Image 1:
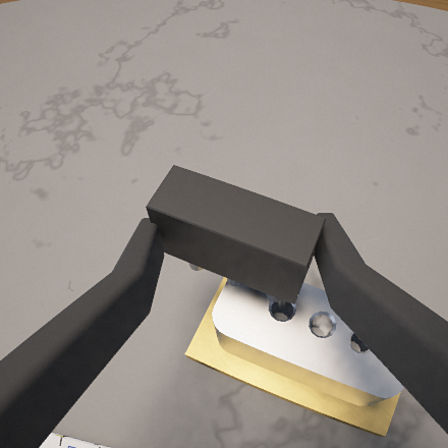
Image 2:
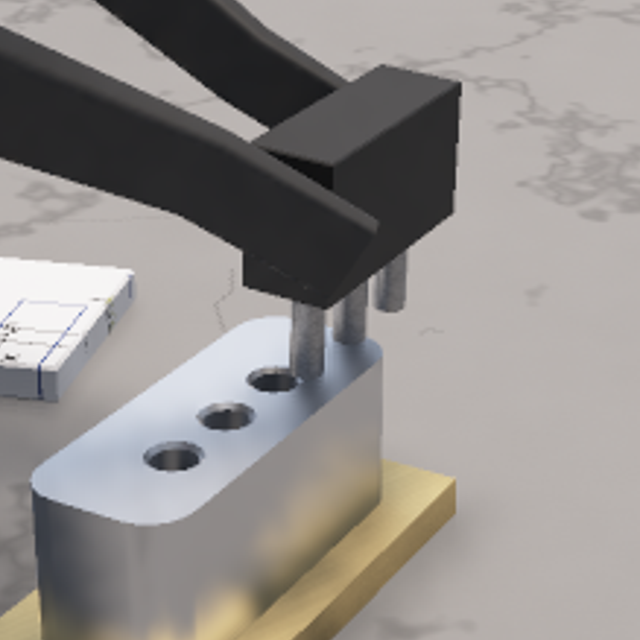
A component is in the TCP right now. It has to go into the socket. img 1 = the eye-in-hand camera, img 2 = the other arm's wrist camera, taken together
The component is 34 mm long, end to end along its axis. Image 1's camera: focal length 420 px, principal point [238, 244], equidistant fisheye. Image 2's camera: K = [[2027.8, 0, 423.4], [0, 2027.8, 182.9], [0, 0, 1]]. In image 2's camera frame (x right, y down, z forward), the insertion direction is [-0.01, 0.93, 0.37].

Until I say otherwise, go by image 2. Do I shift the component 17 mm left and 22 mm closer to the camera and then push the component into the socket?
No. Tilt the component's top 2° left, pivoting on its leading end. Then make that move, and slide it straight in.
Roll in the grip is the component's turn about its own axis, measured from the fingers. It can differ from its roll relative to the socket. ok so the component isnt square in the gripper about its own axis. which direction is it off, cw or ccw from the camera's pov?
cw
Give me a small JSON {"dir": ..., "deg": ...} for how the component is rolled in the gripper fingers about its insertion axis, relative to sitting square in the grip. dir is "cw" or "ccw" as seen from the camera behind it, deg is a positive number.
{"dir": "cw", "deg": 25}
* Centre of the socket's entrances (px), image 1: [322, 324]
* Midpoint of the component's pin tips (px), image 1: [235, 278]
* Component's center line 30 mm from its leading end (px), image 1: [235, 221]
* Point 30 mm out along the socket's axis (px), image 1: [346, 284]
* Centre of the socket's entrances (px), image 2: [226, 416]
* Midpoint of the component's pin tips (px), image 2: [349, 337]
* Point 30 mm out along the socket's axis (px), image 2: [220, 203]
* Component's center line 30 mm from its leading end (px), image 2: [357, 139]
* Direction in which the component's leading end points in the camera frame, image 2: [-0.05, 0.92, 0.39]
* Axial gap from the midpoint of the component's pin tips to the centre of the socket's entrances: 0 mm
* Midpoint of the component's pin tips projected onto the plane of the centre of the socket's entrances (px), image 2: [349, 339]
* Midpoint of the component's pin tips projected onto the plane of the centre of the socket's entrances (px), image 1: [235, 279]
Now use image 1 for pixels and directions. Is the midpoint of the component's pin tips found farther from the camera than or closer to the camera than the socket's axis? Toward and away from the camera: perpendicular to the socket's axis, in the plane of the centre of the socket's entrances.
Farther
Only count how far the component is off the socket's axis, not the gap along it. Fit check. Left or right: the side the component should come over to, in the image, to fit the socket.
Right
